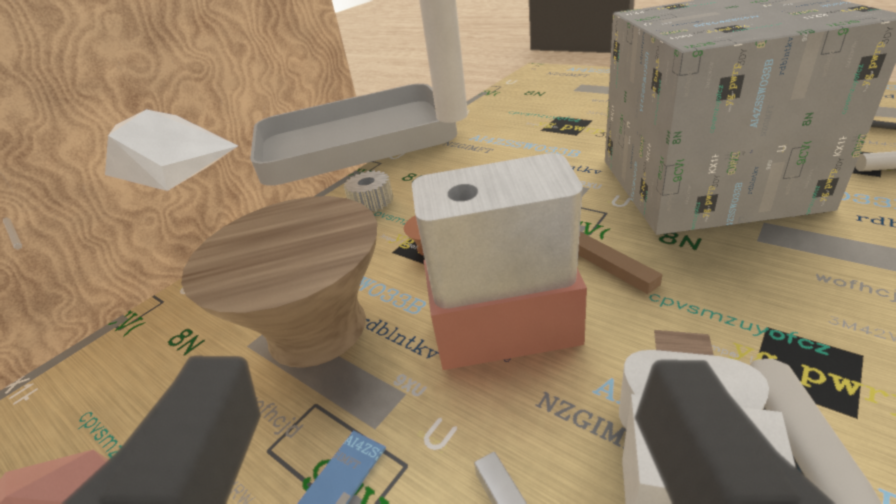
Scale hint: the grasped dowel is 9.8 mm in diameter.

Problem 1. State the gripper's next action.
It's lined up and straight, so push it straight in.

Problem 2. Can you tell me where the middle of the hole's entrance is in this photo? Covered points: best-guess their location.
(462, 192)

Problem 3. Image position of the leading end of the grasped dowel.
(452, 115)

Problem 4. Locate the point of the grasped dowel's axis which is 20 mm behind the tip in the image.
(443, 49)

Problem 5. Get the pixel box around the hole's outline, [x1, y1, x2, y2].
[447, 183, 478, 201]

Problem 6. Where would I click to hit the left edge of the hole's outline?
(447, 194)

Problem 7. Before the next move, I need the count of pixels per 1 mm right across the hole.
2.8

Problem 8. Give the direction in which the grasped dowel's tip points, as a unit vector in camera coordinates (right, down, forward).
[0.12, 0.75, 0.65]

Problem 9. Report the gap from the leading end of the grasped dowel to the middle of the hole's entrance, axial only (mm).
29

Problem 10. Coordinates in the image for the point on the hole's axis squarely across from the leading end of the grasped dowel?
(452, 115)

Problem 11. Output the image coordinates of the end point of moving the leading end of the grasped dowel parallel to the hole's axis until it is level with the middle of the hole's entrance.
(462, 192)

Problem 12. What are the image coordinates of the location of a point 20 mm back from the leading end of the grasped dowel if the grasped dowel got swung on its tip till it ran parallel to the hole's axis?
(443, 49)

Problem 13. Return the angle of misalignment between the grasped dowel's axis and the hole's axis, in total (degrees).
0
